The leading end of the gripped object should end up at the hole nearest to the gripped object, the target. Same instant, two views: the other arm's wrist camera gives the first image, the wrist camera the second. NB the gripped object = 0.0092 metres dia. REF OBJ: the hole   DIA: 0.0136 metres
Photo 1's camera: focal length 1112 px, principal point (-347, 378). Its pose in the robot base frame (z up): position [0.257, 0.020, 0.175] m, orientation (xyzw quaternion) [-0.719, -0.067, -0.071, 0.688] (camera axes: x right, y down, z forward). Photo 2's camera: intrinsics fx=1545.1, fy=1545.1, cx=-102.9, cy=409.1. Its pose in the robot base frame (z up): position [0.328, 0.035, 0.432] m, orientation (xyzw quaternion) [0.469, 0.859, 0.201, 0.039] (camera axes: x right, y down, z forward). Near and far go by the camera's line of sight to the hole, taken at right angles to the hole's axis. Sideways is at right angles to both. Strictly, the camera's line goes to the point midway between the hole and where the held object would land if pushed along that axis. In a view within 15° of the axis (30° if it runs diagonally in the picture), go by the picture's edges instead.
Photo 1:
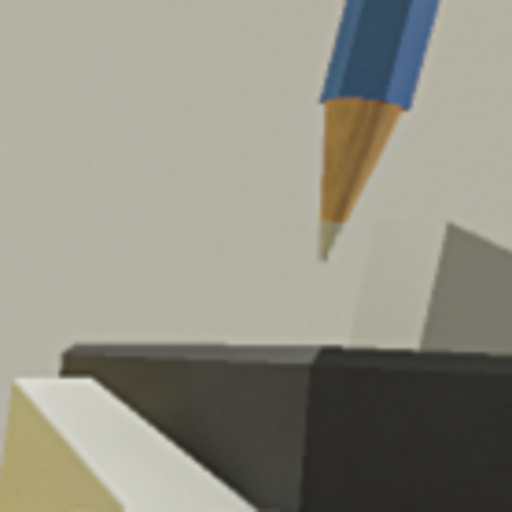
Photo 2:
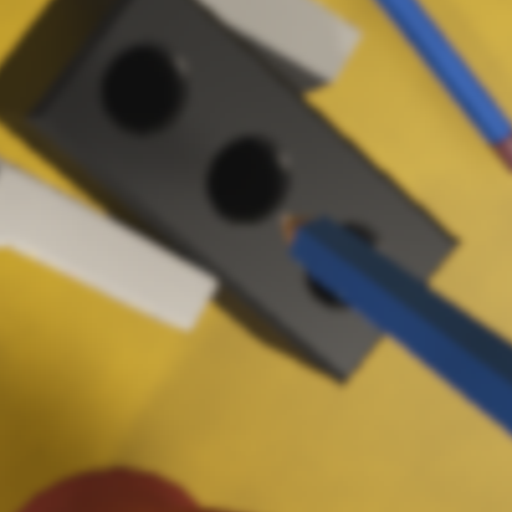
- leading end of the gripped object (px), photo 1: (322, 261)
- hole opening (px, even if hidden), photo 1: (309, 350)
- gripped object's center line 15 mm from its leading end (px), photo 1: (357, 131)
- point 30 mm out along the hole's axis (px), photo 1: (329, 81)
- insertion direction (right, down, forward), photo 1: [-0.05, 1.00, 0.04]
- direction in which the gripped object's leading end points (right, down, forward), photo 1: [-0.19, 0.97, 0.13]
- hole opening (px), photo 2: (248, 180)
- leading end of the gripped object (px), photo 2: (283, 218)
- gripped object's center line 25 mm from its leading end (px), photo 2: (332, 255)
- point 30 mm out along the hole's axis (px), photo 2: (332, 205)
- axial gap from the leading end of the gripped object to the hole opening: 10.5 mm
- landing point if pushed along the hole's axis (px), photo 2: (256, 209)
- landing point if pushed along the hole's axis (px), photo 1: (315, 351)
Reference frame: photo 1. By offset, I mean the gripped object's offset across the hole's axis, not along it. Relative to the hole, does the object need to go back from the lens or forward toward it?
Forward toward the lens, 5.3 mm.
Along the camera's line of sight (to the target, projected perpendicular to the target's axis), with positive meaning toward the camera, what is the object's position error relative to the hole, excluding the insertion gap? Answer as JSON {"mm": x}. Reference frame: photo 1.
{"mm": -5.3}
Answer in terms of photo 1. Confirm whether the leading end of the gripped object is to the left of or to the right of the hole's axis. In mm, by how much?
0.6 mm right
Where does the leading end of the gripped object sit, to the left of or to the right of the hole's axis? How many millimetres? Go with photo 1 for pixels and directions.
0.6 mm right
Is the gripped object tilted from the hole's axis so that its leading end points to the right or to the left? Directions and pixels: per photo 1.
left
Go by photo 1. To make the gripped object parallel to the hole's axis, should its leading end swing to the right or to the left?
right
